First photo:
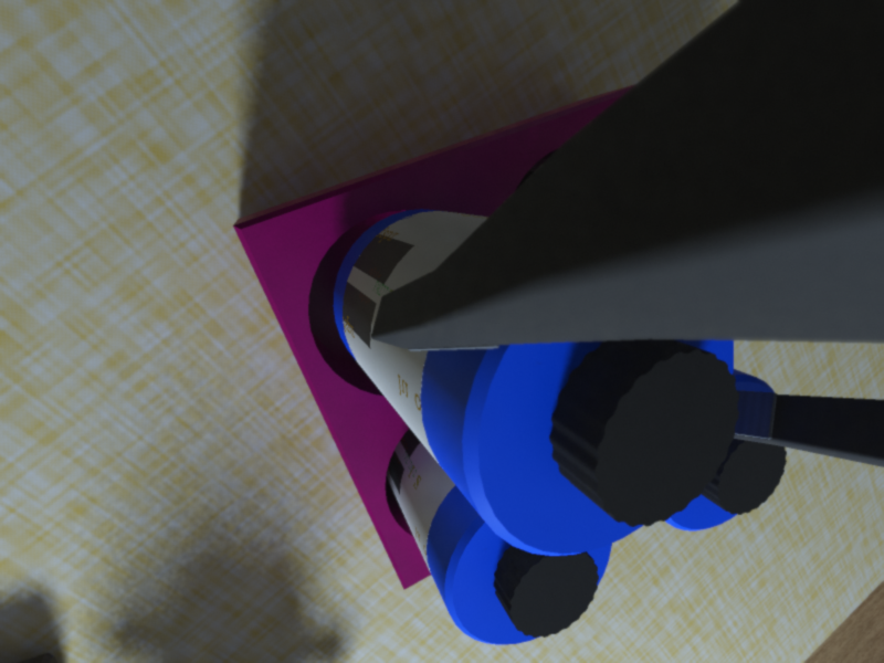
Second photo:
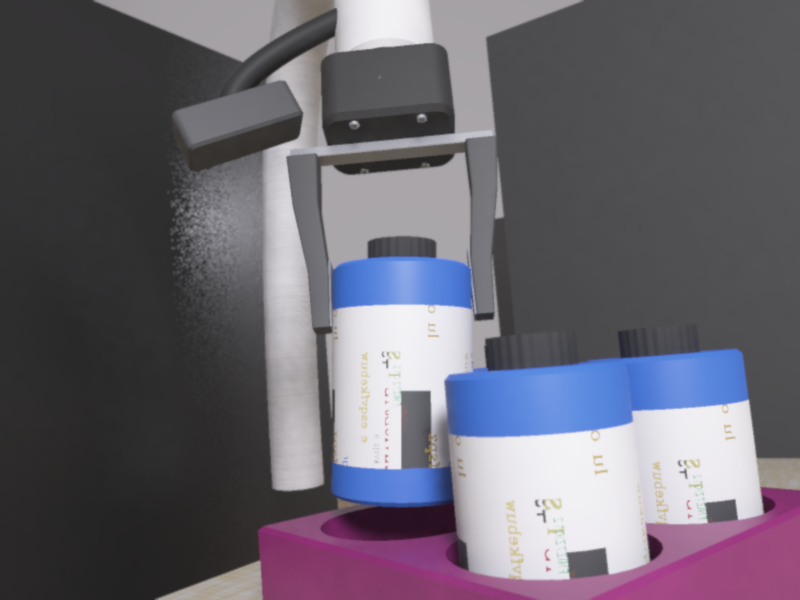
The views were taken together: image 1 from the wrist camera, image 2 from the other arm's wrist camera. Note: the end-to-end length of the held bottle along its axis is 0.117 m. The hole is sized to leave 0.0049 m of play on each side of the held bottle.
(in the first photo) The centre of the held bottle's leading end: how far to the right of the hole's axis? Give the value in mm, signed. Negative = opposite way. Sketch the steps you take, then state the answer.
Leading end at (419, 298), hole at (406, 308)
Gap along the axis ≈ 10.1 mm
Pushed straight in, it lands at (411, 293)
Its miss has a component of 5.9 px right
Scale that way ≈ 2.43 px/mm
Offset = 5.9 / 2.43 = 2.4 mm
So: 2.4
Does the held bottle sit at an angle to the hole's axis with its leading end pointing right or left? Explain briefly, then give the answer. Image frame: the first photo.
Leading end at (419, 298)
50 mm back along its center line: (482, 334)
If it were straight, that would be at (470, 331)
The difference has a component of 11.9 px right
At about 3.21 px/mm, that's 11.9 / 3.21 = 3.7 mm
Its rear end leans asin(3.7 / 50) = 4° that way, so its leading end points left
So: Left
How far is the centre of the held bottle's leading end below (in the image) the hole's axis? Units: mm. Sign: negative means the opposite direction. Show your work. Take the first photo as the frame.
Leading end at (419, 298), hole at (406, 308)
Gap along the axis ≈ 10.1 mm
Pushed straight in, it lands at (411, 293)
Its miss has a component of 14.3 px toward the top of the picture
Scale that way ≈ 2.47 px/mm
Offset = 14.3 / 2.47 = 5.8 mm
So: -5.8
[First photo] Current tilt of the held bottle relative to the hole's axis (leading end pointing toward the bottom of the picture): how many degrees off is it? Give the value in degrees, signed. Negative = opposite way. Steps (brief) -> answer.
Leading end at (419, 298)
50 mm back along its center line: (482, 334)
If it were straight, that would be at (470, 331)
The difference has a component of 3.8 px toward the bottom of the picture
At about 3.34 px/mm, that's 3.8 / 3.34 = 1.1 mm
Its rear end leans asin(1.1 / 50) = 1° that way, so its leading end points toward the top of the picture
So: -1
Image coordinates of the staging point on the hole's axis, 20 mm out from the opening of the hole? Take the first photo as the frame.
(421, 319)
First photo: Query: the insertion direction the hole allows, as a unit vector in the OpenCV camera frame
[-0.34, -0.25, 0.91]
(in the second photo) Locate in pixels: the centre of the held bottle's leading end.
(403, 493)
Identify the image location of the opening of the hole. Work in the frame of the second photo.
(404, 519)
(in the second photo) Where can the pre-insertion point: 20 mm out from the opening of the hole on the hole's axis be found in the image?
(400, 474)
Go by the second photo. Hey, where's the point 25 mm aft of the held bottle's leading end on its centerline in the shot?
(402, 438)
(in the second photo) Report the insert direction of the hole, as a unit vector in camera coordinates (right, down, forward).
[0.08, 0.99, -0.10]
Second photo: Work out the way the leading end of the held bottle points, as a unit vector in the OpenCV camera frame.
[0.01, 0.99, -0.10]
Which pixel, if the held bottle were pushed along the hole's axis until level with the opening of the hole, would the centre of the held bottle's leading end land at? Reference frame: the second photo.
(405, 516)
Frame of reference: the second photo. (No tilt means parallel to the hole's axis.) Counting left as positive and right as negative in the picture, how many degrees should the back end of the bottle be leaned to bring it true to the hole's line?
4°
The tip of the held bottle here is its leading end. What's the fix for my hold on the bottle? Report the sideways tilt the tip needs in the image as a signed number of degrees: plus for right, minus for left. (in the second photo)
4°
